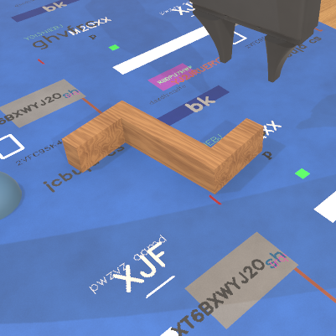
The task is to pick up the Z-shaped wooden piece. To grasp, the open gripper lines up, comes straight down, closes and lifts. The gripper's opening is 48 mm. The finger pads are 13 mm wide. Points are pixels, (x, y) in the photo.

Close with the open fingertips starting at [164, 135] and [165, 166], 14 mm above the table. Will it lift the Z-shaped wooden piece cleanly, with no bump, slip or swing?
No.
